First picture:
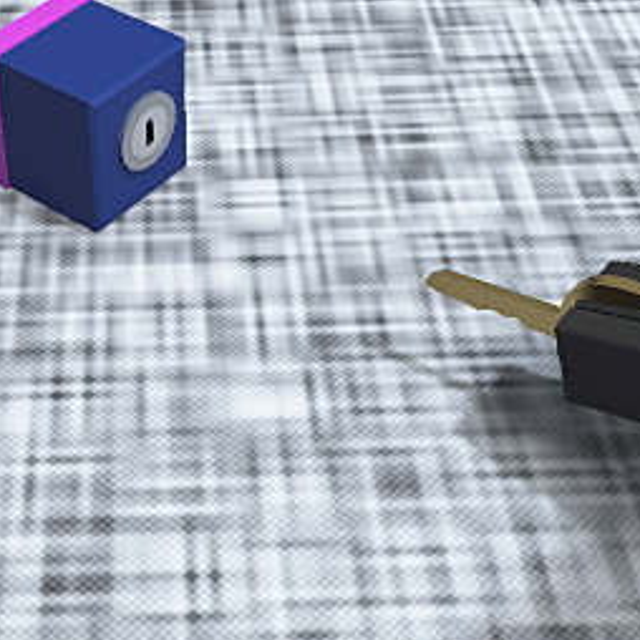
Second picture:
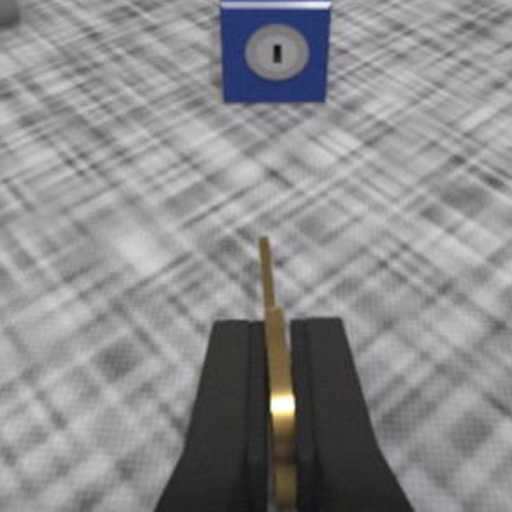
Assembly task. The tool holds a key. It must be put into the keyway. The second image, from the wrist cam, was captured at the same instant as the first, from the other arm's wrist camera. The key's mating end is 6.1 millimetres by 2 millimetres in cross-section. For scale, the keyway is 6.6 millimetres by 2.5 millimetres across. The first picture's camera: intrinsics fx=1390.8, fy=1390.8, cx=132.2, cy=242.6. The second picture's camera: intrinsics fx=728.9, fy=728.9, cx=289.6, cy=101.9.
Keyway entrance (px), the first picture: x=149, y=132
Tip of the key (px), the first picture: x=428, y=279
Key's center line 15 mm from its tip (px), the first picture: x=502, y=303
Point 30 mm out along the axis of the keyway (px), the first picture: x=259, y=183
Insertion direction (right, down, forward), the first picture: [-0.76, -0.40, 0.51]
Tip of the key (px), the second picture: x=263, y=239
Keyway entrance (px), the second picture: x=277, y=53
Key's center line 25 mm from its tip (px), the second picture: x=272, y=332
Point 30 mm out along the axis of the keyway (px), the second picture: x=279, y=115
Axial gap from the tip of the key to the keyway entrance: 73.2 mm
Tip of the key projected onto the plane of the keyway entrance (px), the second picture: x=262, y=52
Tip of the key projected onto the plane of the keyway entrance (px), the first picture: x=136, y=140
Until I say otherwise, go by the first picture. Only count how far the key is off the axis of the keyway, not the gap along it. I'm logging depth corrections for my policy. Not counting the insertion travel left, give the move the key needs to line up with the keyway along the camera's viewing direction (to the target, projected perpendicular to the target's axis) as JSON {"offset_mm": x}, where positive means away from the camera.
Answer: {"offset_mm": 3.3}
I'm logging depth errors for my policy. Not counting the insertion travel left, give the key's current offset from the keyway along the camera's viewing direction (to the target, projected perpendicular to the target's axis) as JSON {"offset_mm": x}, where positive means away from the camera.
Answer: {"offset_mm": -3.3}
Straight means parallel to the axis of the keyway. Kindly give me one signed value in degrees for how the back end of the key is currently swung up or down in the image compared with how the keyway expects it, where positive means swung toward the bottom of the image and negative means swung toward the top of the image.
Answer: -6°
